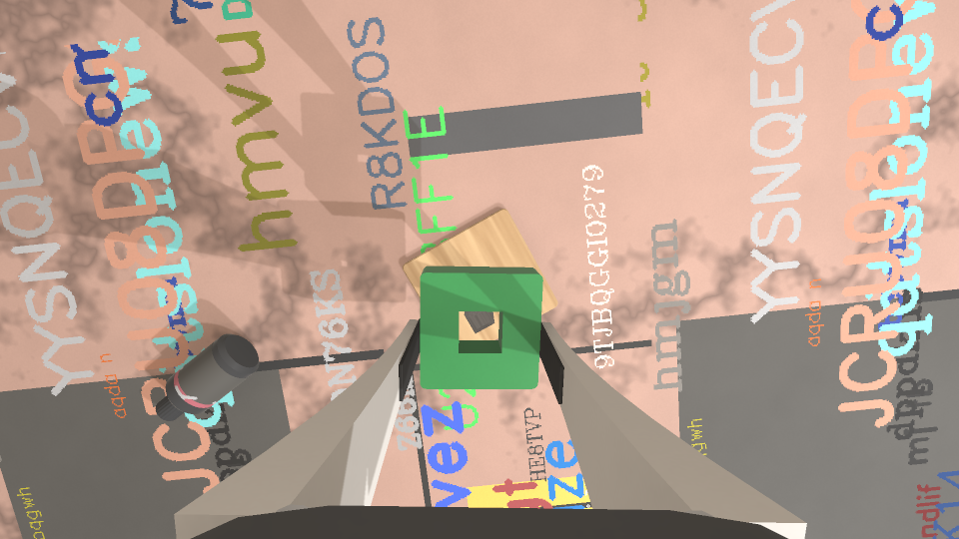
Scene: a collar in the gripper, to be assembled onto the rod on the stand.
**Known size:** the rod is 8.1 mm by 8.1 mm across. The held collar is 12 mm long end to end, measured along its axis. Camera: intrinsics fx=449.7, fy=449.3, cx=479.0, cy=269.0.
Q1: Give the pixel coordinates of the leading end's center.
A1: (478, 321)

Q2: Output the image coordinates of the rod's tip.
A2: (479, 320)

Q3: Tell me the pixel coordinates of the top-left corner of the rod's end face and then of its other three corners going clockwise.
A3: (470, 318), (482, 311), (488, 322), (477, 329)

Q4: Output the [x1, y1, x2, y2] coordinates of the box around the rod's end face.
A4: [470, 311, 488, 329]

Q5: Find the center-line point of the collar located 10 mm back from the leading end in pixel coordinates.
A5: (480, 330)

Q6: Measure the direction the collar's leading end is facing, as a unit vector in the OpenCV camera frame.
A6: [-0.05, -0.18, 0.98]

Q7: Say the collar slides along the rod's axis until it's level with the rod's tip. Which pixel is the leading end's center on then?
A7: (478, 319)

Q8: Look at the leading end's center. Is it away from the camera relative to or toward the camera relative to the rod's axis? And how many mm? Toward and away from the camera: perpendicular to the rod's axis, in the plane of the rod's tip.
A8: toward, 0.4 mm

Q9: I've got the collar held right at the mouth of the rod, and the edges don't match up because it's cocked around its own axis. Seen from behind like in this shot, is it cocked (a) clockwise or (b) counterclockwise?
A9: a

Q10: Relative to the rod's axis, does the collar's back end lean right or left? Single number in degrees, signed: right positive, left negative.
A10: 2
